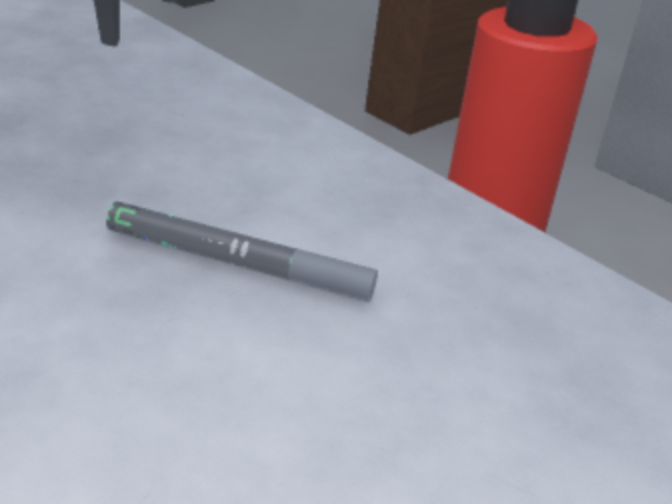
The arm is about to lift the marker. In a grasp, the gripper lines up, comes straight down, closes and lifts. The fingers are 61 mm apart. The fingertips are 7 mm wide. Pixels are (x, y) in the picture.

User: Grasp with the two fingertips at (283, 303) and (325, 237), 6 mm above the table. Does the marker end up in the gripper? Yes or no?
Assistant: Yes
